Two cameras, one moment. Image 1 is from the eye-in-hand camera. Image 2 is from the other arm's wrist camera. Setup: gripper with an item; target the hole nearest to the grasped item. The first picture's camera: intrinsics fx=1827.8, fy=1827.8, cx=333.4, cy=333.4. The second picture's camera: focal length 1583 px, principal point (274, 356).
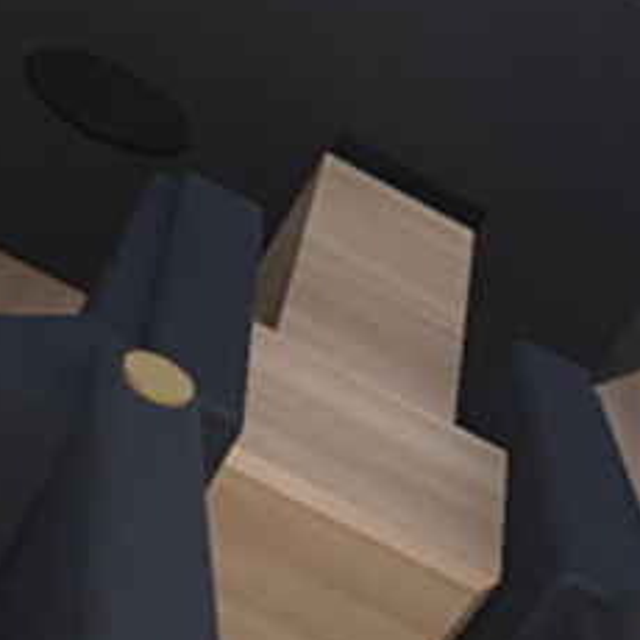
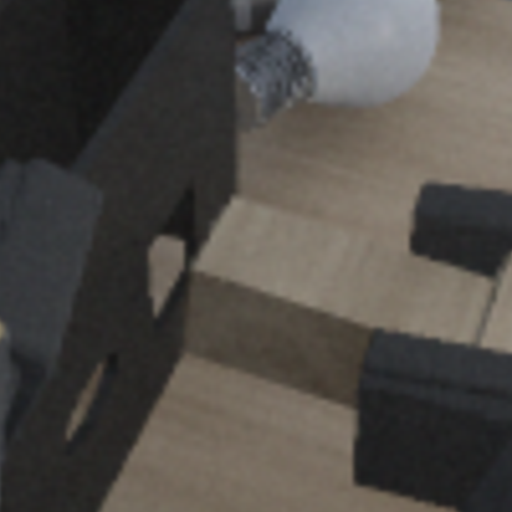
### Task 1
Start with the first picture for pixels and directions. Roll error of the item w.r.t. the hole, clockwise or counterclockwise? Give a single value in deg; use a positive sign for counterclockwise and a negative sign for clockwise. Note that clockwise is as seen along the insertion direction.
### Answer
-1
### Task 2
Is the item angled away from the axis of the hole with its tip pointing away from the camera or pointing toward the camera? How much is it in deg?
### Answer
toward, 7°
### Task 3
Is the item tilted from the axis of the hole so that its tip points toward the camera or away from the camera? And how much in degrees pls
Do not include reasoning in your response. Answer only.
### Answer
toward, 7°
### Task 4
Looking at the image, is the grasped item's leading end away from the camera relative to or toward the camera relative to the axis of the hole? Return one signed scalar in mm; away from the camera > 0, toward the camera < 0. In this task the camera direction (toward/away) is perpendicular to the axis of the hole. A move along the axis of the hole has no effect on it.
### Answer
-1
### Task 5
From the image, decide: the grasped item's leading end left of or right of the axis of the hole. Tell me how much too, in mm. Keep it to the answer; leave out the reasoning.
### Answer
left, 1 mm
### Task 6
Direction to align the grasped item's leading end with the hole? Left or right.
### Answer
right
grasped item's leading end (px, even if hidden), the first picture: (361, 251)
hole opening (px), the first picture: (373, 240)
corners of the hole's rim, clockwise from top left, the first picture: (339, 131), (488, 210), (405, 344), (260, 270)
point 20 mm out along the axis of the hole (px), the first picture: (367, 321)
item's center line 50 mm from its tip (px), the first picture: (293, 568)
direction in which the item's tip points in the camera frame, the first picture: [0.11, -0.51, 0.86]
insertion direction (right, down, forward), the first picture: [0.05, -0.41, 0.91]
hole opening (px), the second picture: (174, 260)
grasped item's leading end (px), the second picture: (201, 272)
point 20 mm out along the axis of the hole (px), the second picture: (310, 289)
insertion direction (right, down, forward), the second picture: [-0.95, -0.22, 0.23]
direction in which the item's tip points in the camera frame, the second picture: [-0.94, -0.31, 0.14]
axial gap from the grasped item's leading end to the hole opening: 4 mm
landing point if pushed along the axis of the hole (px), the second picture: (171, 265)
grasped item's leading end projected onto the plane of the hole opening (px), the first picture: (362, 234)
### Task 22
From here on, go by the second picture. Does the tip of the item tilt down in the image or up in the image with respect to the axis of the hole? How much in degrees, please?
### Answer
up, 6°
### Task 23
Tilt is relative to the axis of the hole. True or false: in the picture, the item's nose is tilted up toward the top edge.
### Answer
True
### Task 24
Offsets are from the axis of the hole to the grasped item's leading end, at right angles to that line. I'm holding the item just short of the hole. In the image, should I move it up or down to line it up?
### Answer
up
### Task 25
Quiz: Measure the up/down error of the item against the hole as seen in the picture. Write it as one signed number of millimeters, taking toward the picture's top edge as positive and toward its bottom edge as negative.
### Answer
-1 mm
